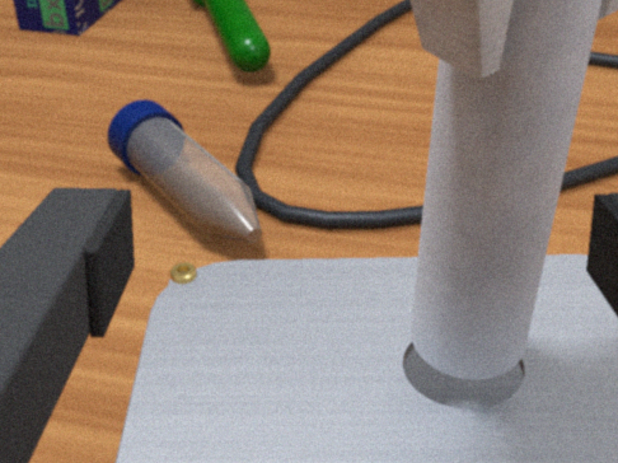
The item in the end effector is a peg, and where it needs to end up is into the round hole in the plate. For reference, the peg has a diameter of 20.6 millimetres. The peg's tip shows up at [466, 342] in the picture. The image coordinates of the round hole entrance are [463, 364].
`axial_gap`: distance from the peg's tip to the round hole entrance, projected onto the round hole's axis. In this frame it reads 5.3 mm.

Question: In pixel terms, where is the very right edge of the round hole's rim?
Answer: [524, 371]
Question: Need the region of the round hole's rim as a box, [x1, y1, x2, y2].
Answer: [402, 325, 524, 408]
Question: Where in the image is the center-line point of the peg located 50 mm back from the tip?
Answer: [503, 114]
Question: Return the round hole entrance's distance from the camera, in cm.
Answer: 18.4 cm
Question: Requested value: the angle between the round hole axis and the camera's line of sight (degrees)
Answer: 47 deg
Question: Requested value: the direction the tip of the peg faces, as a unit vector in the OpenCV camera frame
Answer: [-0.01, 0.78, 0.63]
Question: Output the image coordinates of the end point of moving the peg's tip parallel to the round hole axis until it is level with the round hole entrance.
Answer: [464, 364]
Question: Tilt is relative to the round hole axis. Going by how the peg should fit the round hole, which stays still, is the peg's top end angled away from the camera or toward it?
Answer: The top end is angled 6 degrees toward the camera.
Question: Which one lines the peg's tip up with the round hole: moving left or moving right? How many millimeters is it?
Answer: Left, 0.3 mm
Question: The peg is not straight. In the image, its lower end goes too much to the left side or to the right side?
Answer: left
